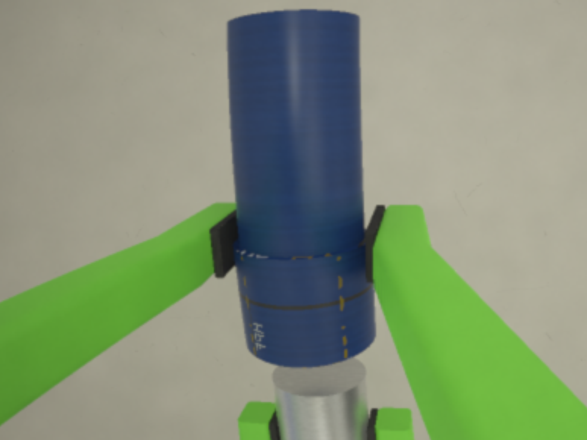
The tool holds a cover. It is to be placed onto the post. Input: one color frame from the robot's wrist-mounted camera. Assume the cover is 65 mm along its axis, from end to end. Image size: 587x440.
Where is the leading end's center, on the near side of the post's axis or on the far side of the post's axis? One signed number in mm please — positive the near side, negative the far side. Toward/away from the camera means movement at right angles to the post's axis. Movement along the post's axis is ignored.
+3.8
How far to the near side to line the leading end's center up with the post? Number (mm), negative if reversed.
-3.8
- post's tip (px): (318, 372)
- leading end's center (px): (311, 336)
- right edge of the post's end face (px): (365, 368)
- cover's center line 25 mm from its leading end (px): (301, 223)
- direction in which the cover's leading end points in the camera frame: [0.01, 0.96, 0.29]
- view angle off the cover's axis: 64°
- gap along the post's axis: 11.0 mm
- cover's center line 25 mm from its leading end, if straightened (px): (303, 222)
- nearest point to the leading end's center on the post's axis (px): (315, 329)
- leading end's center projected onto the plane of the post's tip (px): (315, 380)
